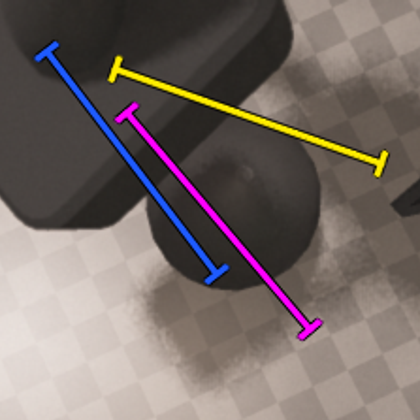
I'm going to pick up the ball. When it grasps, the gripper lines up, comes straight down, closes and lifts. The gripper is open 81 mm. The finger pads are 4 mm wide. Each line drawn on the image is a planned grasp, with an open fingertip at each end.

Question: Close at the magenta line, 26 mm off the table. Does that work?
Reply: Yes.
